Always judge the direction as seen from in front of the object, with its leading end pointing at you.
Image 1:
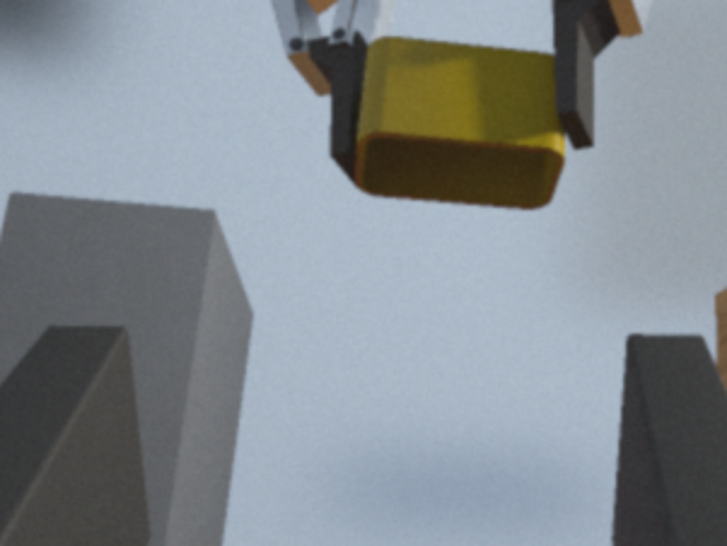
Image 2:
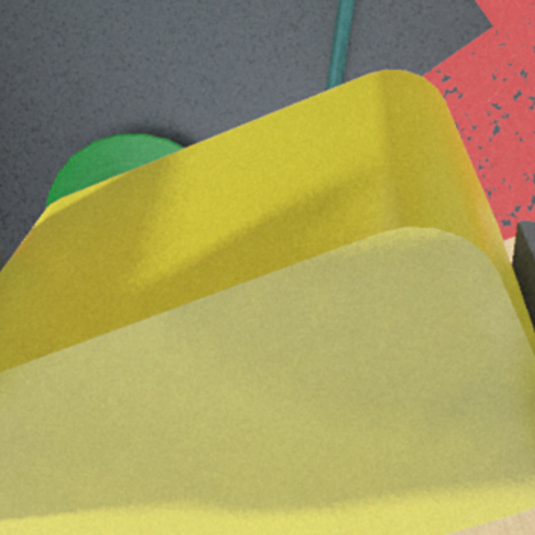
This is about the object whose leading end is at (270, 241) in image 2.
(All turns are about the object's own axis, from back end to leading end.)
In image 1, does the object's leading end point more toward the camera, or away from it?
toward
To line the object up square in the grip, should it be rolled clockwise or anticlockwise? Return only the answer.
anticlockwise
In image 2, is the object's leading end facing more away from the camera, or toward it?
away
